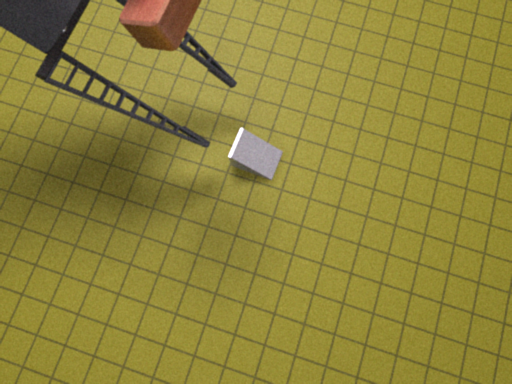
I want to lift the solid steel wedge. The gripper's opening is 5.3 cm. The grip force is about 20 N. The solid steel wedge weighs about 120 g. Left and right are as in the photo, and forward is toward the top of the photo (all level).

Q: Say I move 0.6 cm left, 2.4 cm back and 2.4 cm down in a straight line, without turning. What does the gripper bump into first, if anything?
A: Nothing
